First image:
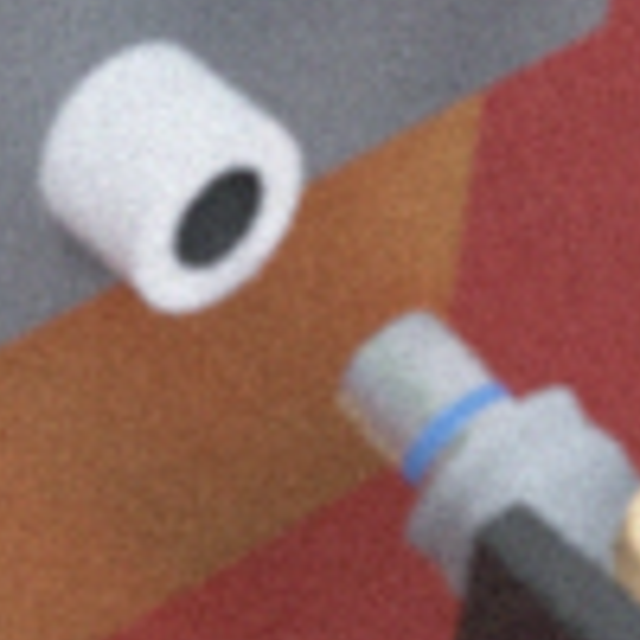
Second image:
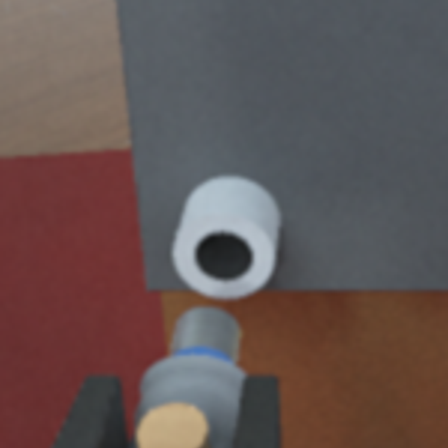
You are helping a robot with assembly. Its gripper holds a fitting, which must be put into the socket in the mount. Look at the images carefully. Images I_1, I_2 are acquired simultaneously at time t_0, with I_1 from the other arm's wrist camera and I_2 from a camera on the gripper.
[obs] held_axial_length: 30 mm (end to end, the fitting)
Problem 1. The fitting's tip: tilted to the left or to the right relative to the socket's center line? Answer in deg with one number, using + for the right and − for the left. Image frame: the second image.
-2
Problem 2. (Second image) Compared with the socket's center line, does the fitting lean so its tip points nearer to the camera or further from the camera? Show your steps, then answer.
If it were straight, the fitting would be seen about 38° from end-on
It's seen about 48° from end-on
Its rear end leans 48 - 38 = 10° further from the camera, so its tip points nearer to the camera
Final answer: nearer
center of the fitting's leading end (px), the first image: [384, 358]
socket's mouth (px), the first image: [219, 219]
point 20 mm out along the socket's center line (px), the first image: [419, 387]
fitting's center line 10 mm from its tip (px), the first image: [486, 467]
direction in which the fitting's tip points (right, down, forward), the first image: [-0.62, -0.73, 0.28]
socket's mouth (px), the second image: [223, 256]
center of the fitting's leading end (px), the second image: [208, 328]
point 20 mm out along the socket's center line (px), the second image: [204, 344]
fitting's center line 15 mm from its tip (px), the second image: [193, 425]
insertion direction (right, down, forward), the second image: [0.00, -0.44, 0.90]
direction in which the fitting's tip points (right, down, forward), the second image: [0.00, -0.59, 0.80]
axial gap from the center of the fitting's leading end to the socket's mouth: 16.8 mm
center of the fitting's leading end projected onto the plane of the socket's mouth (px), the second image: [223, 256]
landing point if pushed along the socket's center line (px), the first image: [218, 219]
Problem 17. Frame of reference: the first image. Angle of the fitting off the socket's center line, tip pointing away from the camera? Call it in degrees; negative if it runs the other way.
-9
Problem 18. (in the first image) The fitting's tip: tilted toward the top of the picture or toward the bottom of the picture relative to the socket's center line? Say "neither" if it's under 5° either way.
up
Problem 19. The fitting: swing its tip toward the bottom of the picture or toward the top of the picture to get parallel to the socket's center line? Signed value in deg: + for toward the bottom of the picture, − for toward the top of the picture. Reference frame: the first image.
+6
